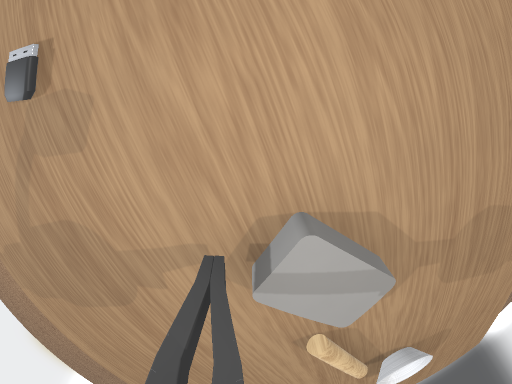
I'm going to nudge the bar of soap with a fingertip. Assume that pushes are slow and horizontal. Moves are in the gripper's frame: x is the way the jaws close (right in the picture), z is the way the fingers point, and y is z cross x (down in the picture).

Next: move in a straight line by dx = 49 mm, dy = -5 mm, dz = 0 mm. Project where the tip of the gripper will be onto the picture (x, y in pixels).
(297, 258)

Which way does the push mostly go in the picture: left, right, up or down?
right

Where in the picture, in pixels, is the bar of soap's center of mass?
(326, 278)

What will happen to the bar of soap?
It slides, and turns clockwise by about 10° (seen from above).
